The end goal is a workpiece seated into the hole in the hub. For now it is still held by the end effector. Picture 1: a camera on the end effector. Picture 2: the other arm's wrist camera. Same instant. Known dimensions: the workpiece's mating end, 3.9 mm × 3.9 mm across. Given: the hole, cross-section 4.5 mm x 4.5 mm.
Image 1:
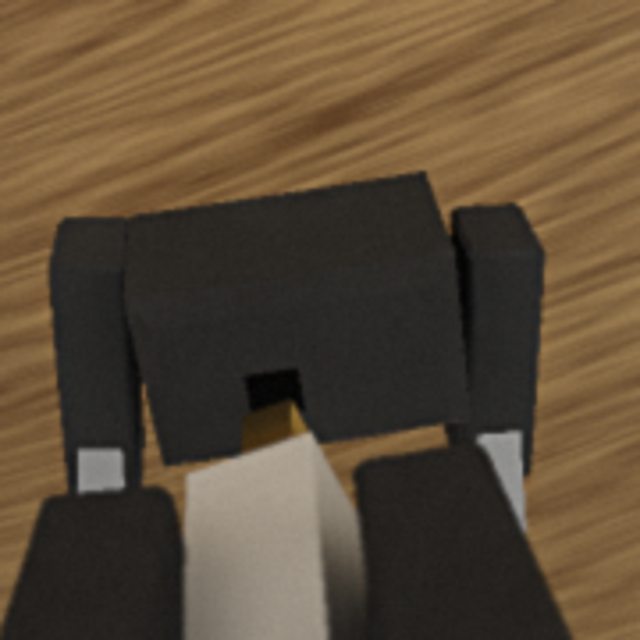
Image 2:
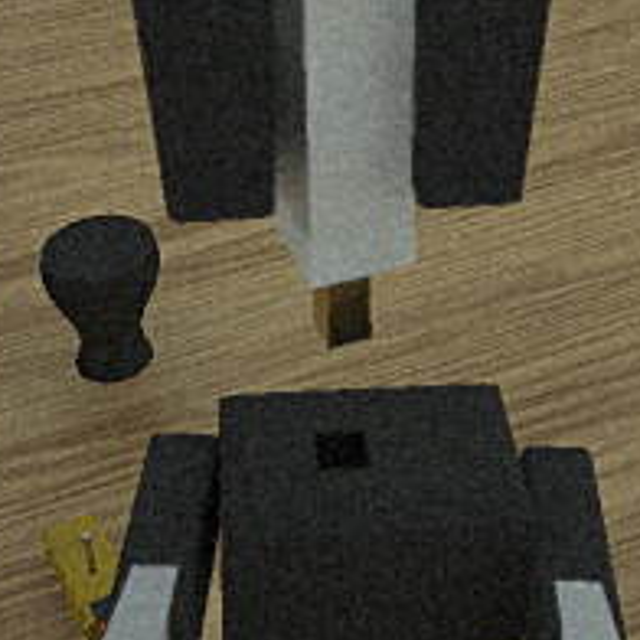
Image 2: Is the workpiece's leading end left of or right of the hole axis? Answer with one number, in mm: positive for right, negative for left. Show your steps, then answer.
Tip at (342, 331), hole at (342, 450)
Gap along the axis ≈ 9.6 mm
Pushed straight in, it lands at (339, 419)
Its miss has a component of 4.0 px left
Scale that way ≈ 11.39 px/mm
Offset = 4.0 / 11.39 = 0.4 mm
Answer: -0.4
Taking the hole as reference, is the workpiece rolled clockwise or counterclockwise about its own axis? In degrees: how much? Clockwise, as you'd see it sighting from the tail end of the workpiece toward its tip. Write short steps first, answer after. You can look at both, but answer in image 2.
Across its tip, its midline runs from (320, 336) to (363, 325)
Matched to the hole, that would run from (319, 332) to (364, 329)
So it's rolled about 15° counterclockwise
Answer: counterclockwise, 15°
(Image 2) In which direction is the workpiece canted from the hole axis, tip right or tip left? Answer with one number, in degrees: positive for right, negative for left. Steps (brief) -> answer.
Tip at (342, 331)
30 mm back along its center line: (337, 19)
If it were straight, that would be at (352, 18)
The difference has a component of 15.0 px left
At about 12.83 px/mm, that's 15.0 / 12.83 = 1.2 mm
Its tail end leans asin(1.2 / 30) = 2° that way, so its tip points right
Answer: 2
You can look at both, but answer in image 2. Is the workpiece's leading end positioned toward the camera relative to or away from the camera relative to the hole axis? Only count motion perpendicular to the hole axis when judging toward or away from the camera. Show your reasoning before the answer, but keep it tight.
Image 2: tip at (342, 331), hole at (342, 450)
Image 1: tip at (276, 426), hole at (274, 393)
Let g be the gap along the axis, d the offset away from image 2's camera, and s the offset to the right in image 2
s ≈ -0.4 mm
In image 2 it looks 9.7 mm out along the axis: 0.74 g + 0.67 d = 9.7
In image 1 it looks 2.5 mm out along the axis: 0.58 g - 0.81 d + 0.05 s = 2.5
Solving: g = 9.7 mm, d = 3.8 mm
Answer: away
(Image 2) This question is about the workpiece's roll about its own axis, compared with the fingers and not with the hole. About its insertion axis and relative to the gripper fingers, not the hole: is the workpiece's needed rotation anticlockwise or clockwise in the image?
clockwise
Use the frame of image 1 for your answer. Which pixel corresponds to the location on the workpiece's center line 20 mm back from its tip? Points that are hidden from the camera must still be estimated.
(284, 615)
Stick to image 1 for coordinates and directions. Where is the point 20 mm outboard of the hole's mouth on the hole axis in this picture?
(293, 557)
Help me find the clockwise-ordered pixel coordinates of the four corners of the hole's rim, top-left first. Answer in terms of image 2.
(314, 433), (364, 430), (370, 467), (318, 469)
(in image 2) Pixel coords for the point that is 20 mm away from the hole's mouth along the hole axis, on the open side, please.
(348, 257)
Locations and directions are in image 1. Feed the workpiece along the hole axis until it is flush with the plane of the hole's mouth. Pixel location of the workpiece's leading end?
(268, 354)
